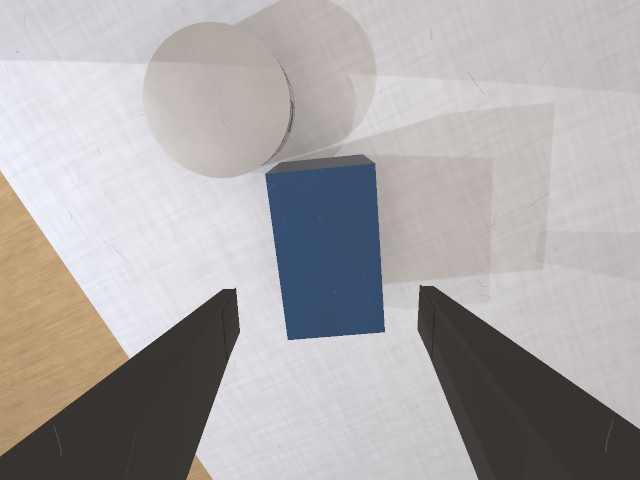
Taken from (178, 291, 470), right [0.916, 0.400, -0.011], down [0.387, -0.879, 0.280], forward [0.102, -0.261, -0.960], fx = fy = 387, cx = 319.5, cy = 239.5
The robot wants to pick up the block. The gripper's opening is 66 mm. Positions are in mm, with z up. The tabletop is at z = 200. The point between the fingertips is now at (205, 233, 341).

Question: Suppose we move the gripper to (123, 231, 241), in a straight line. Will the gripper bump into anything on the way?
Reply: Yes.

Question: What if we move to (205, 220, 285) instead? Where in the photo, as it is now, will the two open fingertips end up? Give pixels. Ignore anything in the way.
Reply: (252, 282) and (380, 280)

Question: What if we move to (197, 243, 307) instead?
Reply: (246, 250) and (395, 247)
